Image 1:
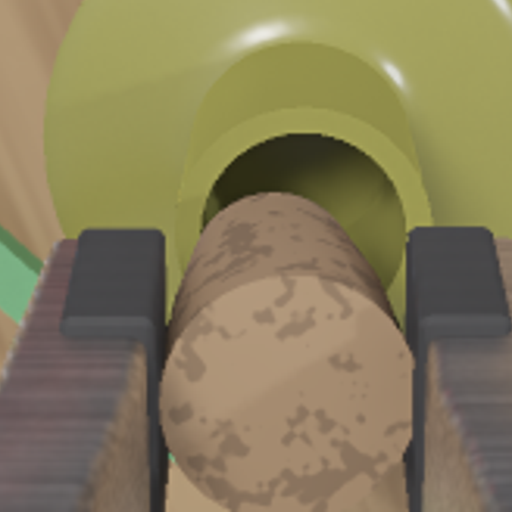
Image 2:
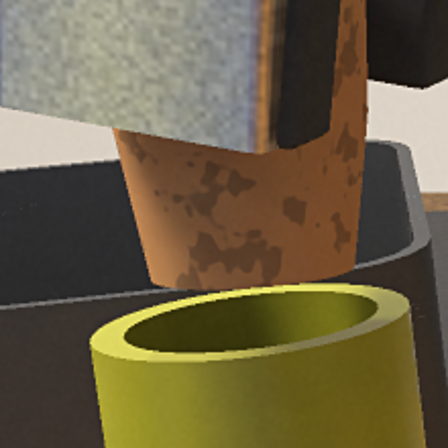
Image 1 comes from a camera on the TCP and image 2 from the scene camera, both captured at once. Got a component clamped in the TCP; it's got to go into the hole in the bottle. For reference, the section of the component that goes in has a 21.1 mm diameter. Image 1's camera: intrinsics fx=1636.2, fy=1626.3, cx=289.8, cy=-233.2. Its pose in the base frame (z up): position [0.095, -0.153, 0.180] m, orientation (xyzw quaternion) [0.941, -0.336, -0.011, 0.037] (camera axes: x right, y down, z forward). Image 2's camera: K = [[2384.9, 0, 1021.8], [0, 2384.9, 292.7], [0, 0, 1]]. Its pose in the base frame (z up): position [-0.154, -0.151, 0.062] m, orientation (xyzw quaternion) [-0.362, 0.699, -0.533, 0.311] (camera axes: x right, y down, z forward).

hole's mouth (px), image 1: [303, 233]
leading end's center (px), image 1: [272, 272]
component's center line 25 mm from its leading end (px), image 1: [288, 388]
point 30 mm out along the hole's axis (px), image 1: [307, 357]
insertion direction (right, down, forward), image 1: [0.00, -0.08, 1.00]
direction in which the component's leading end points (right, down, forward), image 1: [-0.06, -0.10, 0.99]
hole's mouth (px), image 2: [252, 320]
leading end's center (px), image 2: [254, 272]
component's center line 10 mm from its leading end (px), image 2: [244, 158]
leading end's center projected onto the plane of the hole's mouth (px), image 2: [261, 329]
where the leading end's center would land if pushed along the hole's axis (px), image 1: [273, 253]
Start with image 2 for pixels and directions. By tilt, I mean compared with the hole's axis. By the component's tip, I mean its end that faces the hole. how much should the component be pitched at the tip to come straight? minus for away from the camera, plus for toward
-3°
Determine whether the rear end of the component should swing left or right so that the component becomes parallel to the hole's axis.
left
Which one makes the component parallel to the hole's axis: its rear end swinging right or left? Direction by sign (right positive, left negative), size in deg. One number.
-3
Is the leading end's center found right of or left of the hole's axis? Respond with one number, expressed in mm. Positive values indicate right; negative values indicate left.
1
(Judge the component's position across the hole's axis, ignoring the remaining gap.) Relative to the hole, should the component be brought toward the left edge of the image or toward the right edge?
It should be brought toward the left edge.
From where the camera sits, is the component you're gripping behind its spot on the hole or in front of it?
In front
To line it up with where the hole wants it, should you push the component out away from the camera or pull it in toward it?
Push out
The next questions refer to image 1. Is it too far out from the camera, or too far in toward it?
Too far out from the camera, 2 mm.
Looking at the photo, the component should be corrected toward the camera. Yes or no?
Yes
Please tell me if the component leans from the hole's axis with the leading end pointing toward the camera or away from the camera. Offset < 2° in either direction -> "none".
none
